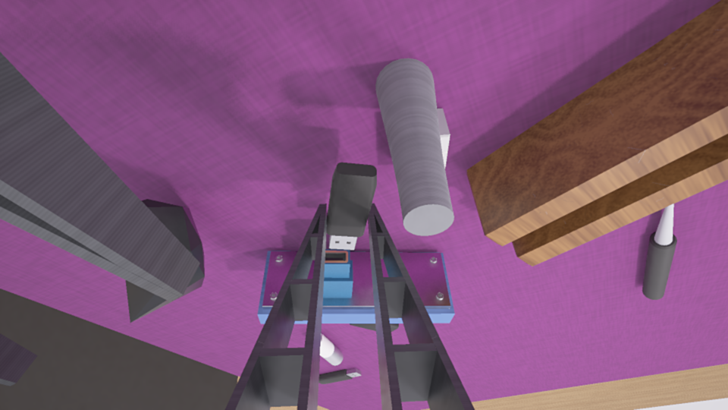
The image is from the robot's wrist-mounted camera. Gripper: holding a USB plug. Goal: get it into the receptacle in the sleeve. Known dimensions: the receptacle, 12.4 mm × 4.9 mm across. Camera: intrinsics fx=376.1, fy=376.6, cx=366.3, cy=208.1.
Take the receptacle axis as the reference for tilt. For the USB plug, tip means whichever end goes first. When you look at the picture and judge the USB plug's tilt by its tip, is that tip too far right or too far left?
The tip is too far left.

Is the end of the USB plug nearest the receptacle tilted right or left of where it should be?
left

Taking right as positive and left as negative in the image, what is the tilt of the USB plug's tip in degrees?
-5°

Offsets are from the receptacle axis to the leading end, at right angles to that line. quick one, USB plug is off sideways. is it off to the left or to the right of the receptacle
to the right

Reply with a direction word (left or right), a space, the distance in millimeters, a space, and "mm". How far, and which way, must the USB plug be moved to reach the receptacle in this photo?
left 3.8 mm
